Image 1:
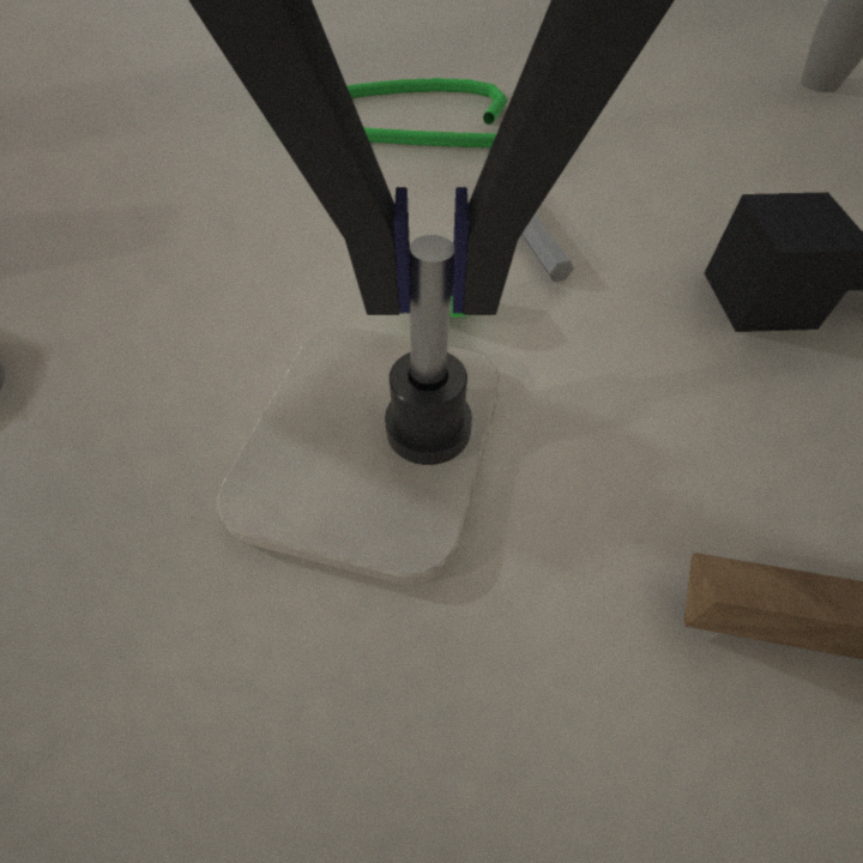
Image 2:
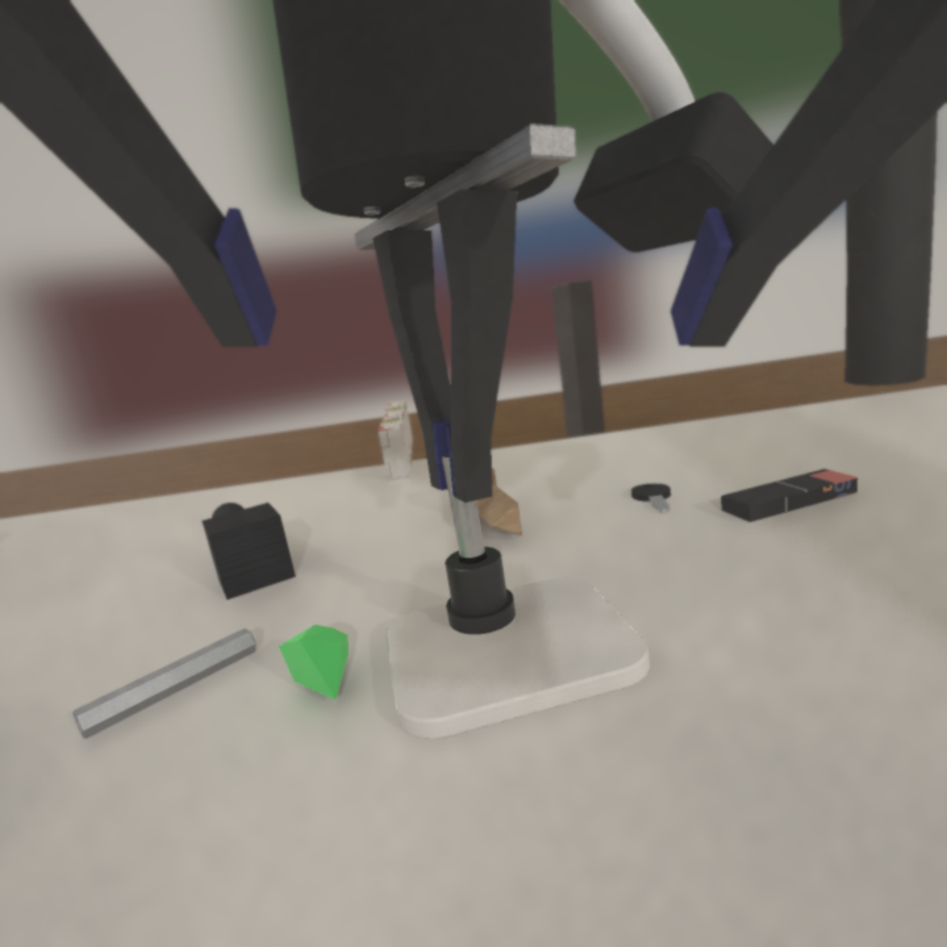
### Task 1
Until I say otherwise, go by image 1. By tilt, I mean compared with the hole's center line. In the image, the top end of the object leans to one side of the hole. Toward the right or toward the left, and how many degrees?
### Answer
Toward the right, 2°
